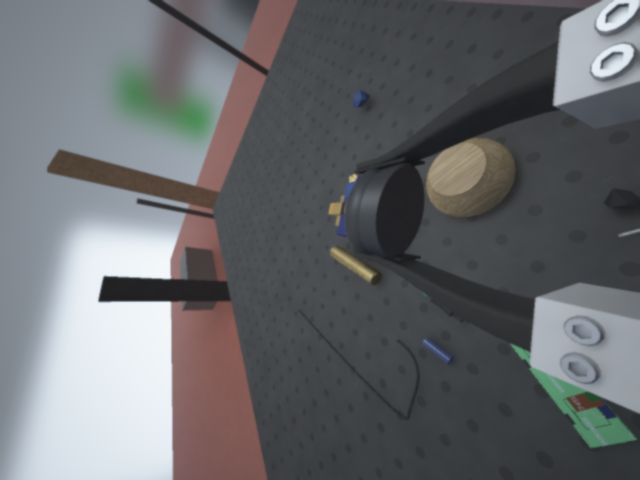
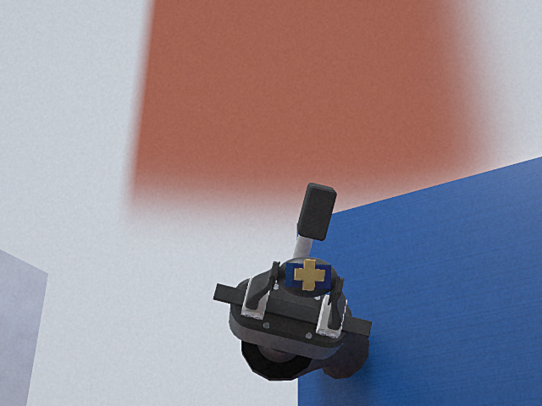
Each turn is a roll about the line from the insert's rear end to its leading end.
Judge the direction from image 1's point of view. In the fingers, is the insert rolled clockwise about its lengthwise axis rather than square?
yes
